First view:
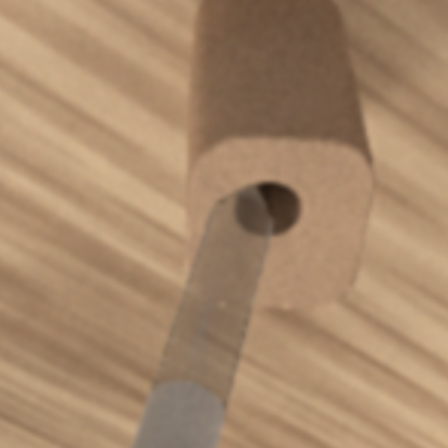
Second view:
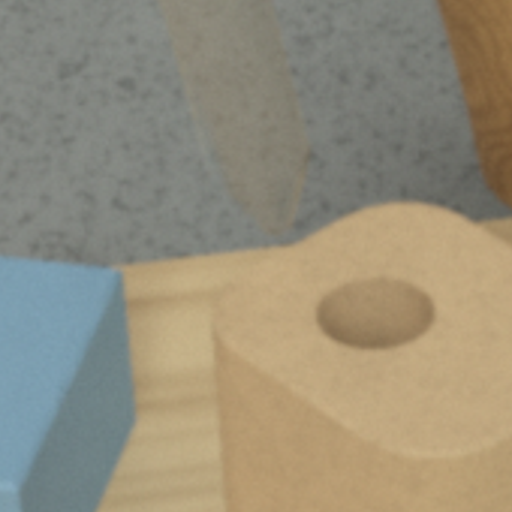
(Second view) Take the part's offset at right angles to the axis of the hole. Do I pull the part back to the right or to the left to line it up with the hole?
right
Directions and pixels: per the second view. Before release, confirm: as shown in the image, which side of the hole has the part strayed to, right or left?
Left
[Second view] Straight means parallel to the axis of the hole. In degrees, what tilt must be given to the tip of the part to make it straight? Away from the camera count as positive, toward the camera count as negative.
-7°
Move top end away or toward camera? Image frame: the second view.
away
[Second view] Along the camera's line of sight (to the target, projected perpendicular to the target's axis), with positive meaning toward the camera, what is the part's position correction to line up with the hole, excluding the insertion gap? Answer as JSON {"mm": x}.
{"mm": 4}
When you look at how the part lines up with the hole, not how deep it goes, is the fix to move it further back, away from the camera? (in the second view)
No
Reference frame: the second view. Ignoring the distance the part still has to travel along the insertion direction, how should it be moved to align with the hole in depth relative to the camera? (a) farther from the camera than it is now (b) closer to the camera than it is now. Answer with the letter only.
b
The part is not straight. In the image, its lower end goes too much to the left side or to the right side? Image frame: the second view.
right
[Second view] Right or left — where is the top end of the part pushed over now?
It is pushed over to the left.
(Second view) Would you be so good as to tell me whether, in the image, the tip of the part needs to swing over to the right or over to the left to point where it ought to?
It needs to swing 9° over to the left.
